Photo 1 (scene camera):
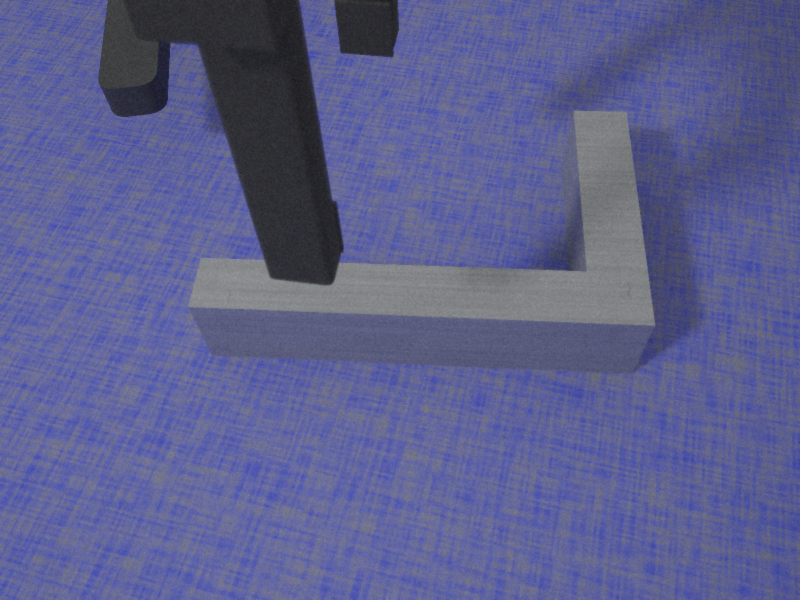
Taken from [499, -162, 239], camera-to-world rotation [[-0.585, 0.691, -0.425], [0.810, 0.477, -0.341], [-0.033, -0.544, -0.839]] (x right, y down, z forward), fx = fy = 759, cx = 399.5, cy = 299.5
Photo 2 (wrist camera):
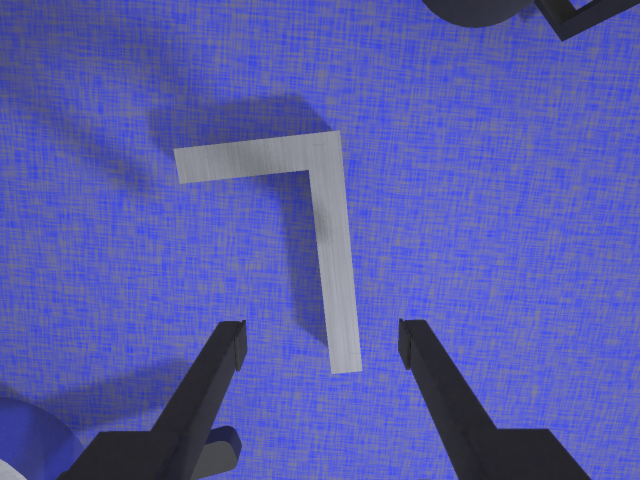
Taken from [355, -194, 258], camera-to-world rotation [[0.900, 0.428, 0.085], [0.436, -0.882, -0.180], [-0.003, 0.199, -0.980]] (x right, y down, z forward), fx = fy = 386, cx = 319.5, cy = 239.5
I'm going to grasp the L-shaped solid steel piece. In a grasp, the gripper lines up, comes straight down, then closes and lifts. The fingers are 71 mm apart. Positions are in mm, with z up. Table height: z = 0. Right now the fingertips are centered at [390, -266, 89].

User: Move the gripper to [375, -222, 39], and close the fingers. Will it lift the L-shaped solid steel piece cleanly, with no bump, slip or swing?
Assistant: No
